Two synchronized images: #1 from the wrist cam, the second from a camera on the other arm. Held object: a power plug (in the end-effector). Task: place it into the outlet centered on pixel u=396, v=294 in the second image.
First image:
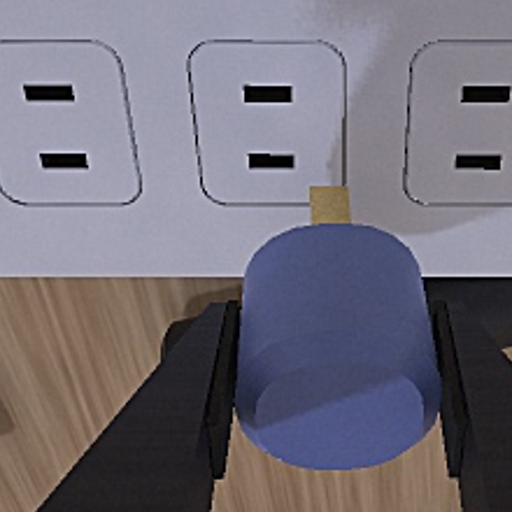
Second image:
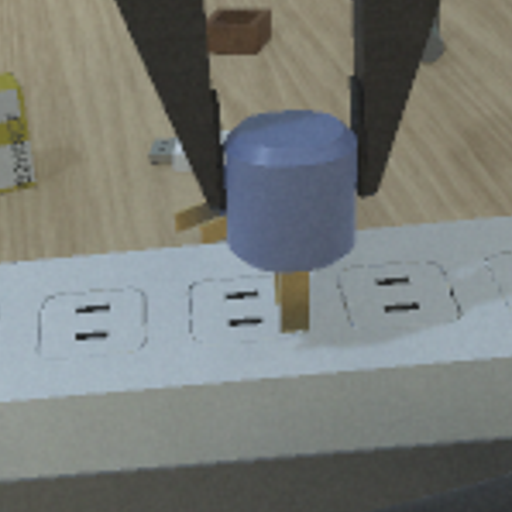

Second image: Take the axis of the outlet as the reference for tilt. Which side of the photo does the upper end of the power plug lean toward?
The right.

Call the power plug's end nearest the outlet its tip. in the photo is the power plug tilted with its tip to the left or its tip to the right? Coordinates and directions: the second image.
left

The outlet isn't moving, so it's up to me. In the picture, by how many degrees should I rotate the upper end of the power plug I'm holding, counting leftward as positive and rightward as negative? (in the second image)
2°

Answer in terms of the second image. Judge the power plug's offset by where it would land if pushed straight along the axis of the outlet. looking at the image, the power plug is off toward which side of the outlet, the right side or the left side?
the left side

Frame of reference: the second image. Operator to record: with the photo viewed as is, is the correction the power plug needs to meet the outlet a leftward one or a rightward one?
Rightward

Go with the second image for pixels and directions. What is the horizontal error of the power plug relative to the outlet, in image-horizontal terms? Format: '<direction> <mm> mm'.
left 23.4 mm

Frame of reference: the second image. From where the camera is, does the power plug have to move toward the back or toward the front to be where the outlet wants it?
back
